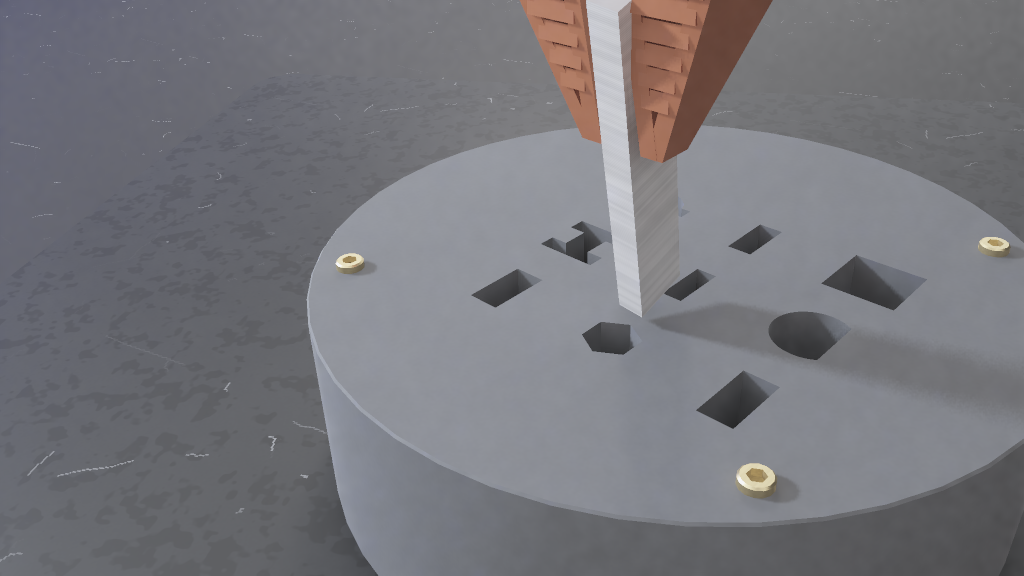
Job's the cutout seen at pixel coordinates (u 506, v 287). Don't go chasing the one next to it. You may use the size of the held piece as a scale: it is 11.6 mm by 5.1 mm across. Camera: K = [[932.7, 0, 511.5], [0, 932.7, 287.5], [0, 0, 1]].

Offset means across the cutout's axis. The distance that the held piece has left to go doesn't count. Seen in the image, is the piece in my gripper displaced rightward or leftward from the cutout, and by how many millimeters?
Rightward, 27.0 mm
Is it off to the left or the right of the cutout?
right
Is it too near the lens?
Yes
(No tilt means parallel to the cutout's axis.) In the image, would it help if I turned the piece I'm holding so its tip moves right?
No
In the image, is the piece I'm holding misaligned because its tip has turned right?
Yes
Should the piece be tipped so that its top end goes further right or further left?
right
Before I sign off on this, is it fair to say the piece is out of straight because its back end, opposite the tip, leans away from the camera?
No
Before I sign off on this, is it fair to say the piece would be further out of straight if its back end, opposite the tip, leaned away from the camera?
No
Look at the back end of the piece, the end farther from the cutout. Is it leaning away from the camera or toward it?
Toward it
